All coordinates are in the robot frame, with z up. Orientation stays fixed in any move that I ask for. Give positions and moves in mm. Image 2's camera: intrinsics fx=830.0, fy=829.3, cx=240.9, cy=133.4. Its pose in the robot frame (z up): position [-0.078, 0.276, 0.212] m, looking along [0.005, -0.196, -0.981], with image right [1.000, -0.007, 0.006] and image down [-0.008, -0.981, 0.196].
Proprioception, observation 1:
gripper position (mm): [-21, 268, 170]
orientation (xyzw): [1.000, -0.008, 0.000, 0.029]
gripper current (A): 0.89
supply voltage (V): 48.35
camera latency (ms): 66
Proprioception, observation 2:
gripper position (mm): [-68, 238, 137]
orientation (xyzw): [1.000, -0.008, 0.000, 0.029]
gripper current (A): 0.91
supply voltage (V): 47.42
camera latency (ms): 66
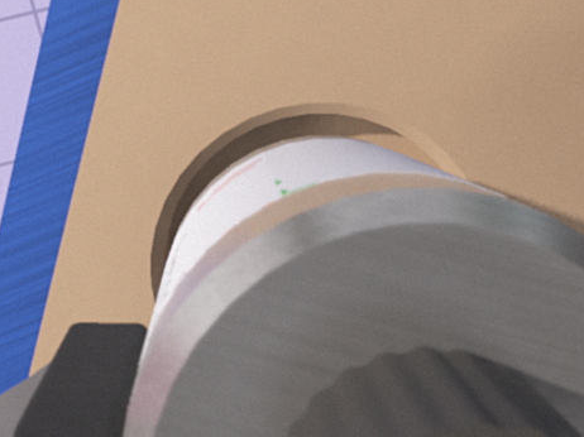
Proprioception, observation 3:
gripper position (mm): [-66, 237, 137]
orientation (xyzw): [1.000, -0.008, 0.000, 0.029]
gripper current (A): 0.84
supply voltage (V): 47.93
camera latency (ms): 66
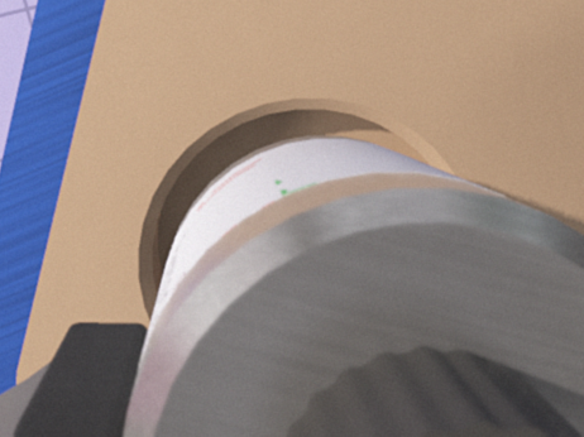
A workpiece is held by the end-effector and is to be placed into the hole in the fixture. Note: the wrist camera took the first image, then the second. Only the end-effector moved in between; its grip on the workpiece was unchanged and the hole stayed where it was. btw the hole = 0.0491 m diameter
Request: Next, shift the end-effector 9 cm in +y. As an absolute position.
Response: [-66, 327, 137]
